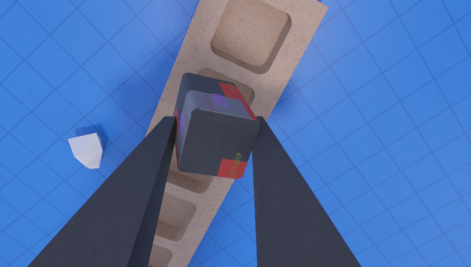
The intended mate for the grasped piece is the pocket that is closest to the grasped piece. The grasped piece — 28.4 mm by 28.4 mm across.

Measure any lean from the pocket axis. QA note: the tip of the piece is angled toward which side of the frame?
Left
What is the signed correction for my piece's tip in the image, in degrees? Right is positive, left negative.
11.5°
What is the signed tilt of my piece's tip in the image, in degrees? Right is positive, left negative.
-11.5°
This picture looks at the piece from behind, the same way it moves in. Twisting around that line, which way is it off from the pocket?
Counterclockwise.
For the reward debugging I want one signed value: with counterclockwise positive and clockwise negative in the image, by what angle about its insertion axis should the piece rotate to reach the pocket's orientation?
-8.9°
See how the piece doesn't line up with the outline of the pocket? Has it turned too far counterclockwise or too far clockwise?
counterclockwise
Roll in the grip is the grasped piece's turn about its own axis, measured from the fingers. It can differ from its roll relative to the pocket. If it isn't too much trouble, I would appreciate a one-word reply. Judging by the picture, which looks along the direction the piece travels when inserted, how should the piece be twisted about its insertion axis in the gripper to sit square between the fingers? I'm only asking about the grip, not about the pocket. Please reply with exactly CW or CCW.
CCW
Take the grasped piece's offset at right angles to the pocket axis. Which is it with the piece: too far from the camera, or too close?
Too close to the camera, 4 mm.
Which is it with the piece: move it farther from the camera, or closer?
Move it farther from the camera, 4 mm.
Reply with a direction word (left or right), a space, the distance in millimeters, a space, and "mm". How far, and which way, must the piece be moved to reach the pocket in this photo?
right 7 mm
